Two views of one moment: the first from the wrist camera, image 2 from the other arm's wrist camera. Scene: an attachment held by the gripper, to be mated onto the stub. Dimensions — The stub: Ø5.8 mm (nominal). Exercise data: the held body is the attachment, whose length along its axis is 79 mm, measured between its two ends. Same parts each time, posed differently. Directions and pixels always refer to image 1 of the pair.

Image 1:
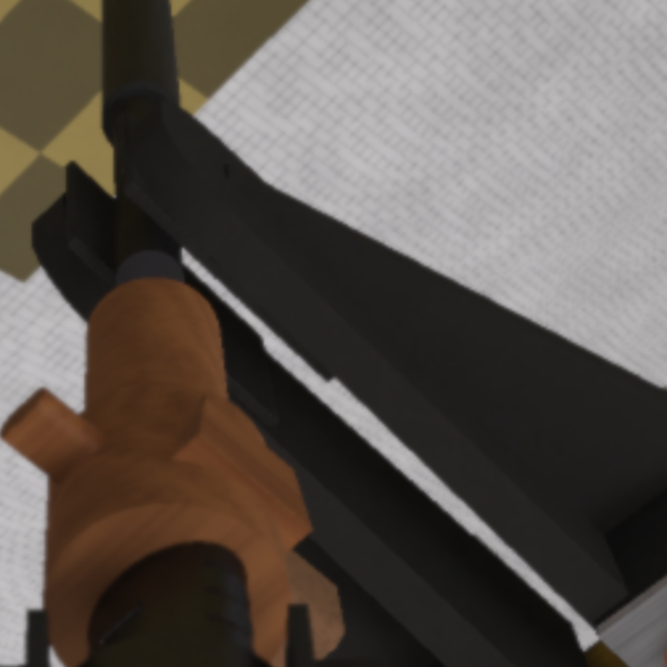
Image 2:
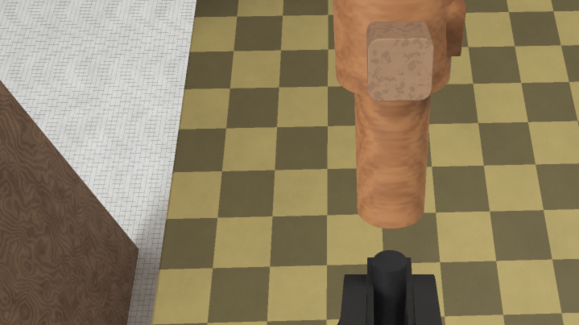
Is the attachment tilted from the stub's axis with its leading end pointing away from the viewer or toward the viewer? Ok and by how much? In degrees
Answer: 0 degrees
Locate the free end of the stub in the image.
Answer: [150, 282]
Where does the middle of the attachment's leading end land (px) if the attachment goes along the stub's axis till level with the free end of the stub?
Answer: [150, 282]
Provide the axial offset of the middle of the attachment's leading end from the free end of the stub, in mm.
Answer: 11 mm

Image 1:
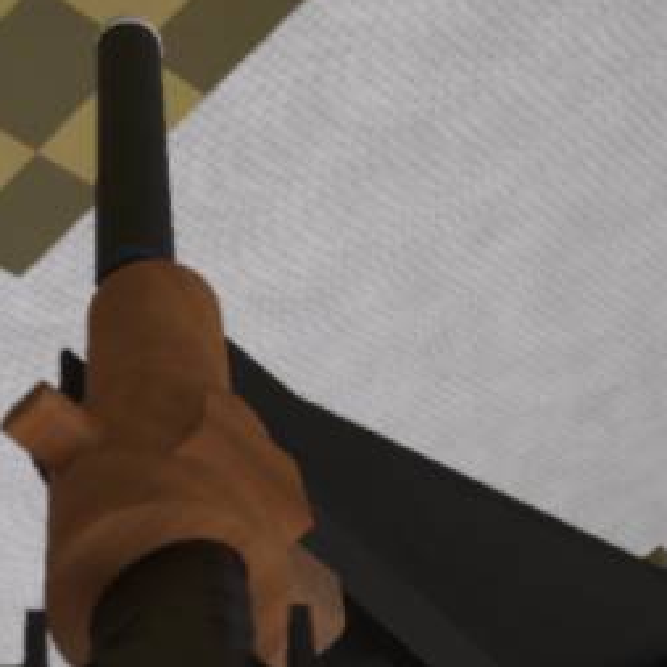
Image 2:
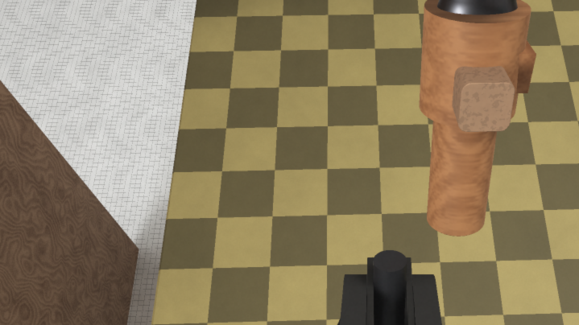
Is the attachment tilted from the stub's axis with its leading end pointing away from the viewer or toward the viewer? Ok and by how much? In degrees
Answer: Away, 1 degree
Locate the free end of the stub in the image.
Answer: [143, 496]
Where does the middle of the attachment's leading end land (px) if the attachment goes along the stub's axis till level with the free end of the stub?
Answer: [154, 318]
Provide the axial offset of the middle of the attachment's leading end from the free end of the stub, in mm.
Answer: 0 mm

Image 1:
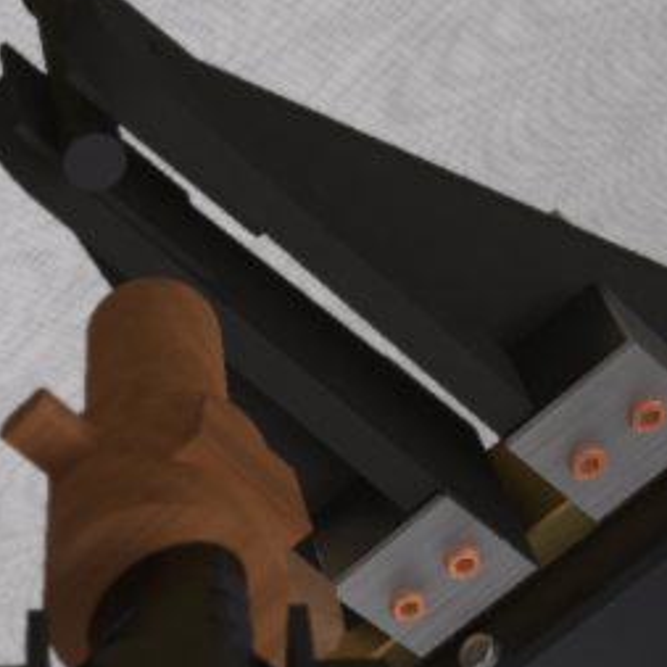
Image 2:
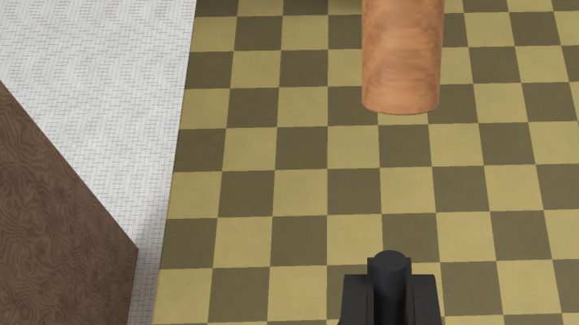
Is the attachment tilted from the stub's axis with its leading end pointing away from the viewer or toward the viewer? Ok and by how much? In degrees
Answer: Away, 8 degrees
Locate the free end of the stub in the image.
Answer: [95, 162]
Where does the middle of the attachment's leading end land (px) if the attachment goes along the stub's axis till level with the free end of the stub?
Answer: [112, 162]
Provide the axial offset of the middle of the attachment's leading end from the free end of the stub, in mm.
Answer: 30 mm

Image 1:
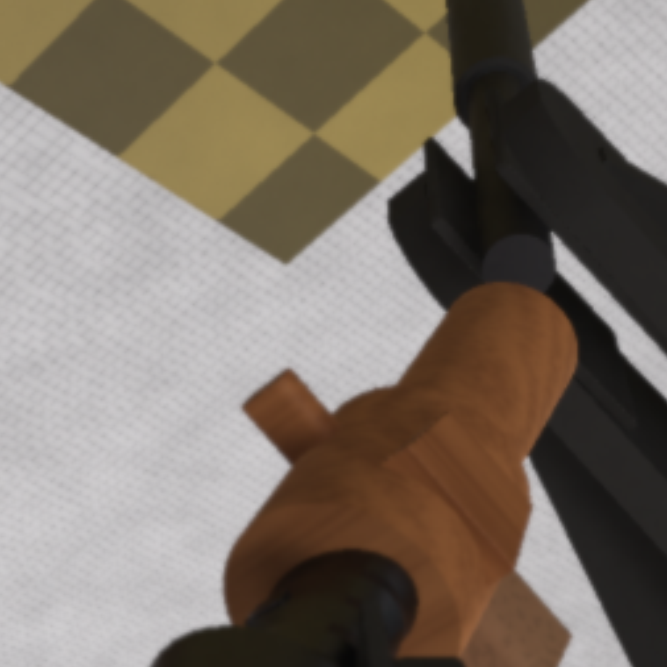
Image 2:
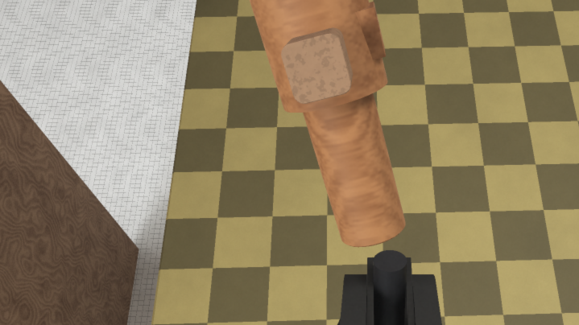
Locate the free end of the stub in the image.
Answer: [519, 268]
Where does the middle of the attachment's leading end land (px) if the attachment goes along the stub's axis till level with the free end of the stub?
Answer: [504, 302]
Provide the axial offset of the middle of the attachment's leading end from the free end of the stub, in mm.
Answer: 7 mm

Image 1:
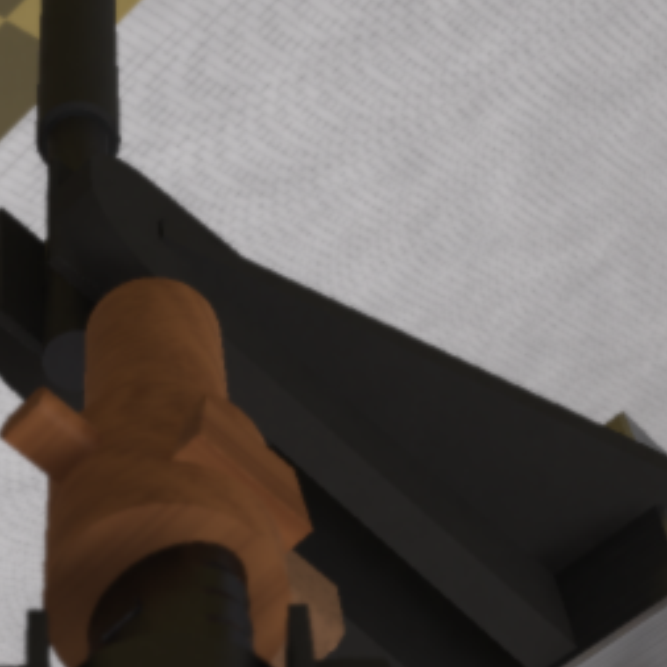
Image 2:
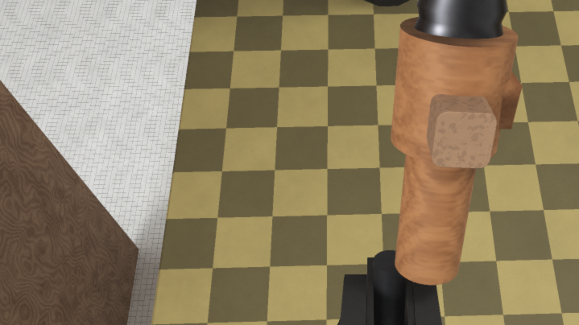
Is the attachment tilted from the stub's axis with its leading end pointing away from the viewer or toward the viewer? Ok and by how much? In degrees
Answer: Away, 6 degrees
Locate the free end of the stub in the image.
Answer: [78, 361]
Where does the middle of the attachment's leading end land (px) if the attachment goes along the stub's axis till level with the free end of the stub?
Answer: [152, 333]
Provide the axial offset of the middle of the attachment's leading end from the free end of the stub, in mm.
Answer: 1 mm
